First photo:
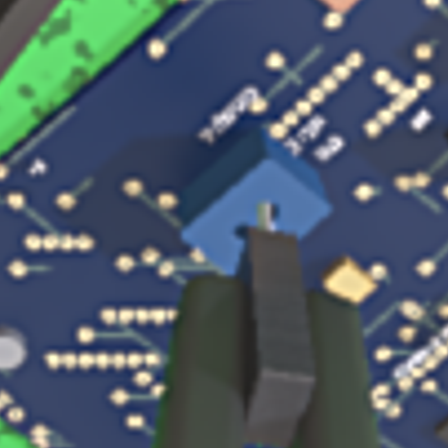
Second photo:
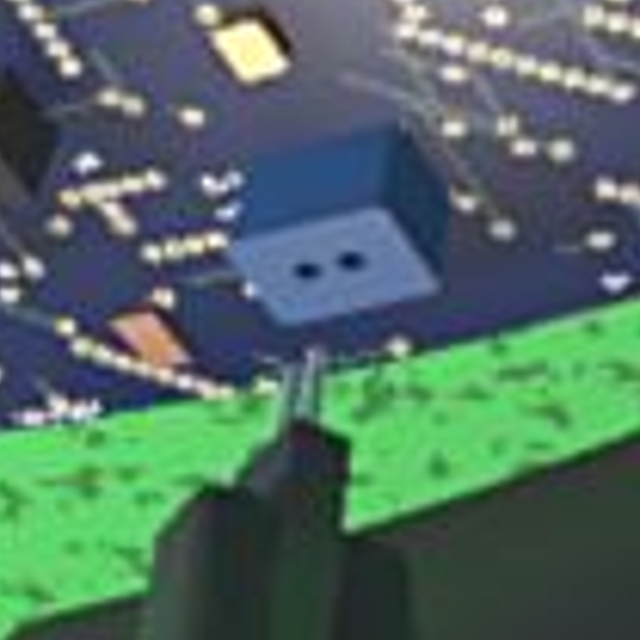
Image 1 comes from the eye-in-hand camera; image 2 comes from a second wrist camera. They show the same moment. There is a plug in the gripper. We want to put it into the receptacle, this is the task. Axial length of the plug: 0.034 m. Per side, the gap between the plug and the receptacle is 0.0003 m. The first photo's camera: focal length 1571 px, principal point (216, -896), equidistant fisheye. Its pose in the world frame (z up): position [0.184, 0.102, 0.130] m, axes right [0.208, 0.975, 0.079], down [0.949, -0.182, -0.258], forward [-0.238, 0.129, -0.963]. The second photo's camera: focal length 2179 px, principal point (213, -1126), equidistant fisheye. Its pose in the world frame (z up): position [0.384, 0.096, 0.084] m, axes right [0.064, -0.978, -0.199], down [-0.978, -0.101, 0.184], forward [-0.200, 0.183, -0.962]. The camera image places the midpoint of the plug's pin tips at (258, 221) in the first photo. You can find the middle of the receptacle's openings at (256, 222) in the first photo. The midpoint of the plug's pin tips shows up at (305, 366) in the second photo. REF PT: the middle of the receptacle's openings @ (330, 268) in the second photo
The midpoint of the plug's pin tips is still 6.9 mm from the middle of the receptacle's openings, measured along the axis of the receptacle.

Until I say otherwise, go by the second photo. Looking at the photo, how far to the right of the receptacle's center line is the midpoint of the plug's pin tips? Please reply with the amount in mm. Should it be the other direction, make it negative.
-0.1
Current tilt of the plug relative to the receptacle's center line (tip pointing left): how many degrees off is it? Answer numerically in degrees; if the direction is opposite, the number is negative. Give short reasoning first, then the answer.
Tip at (305, 366)
20 mm back along its center line: (277, 578)
If it were straight, that would be at (251, 583)
The difference has a component of 23.2 px right
At about 15.88 px/mm, that's 23.2 / 15.88 = 1.5 mm
Its tail end leans asin(1.5 / 20) = 4° that way, so its tip points left
Answer: 4
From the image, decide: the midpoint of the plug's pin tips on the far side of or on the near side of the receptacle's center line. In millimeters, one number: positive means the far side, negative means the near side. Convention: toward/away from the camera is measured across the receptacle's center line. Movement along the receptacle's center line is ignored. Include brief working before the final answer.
The second photo: tip at (305, 366), receptacle at (330, 268)
The first photo: tip at (258, 221), receptacle at (256, 222)
Let g be the gap along the axis, d the offset away from the second photo's camera, and s the offset to the right in the second photo
s ≈ -0.1 mm
In the second photo it looks 7.5 mm out along the axis: 0.74 g + 0.67 d = 7.5
In the first photo it looks -0.1 mm out along the axis: 0.44 g - 0.89 d - 0.05 s = -0.1
Solving: g = 6.9 mm, d = 3.5 mm
Answer: 3.5
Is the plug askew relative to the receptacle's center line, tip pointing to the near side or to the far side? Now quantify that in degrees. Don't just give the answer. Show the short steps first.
If it were straight, the plug would be seen about 50° from end-on
It's seen about 48° from end-on
Its tail end leans 50 - 48 = 2° to the near side, so its tip points to the far side
Answer: 2° to the far side
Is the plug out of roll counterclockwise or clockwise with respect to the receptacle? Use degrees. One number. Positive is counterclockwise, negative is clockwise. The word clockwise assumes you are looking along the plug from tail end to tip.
32
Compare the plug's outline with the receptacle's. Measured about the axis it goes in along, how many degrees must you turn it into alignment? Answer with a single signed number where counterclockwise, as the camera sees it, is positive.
-32 degrees
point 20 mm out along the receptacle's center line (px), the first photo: (278, 309)
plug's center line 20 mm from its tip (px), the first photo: (267, 323)
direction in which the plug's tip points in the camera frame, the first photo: [-0.01, 0.20, 0.98]
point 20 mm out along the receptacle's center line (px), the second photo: (280, 475)
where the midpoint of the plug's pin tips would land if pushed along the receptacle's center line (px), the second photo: (321, 298)
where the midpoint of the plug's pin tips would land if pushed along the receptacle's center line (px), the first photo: (251, 194)
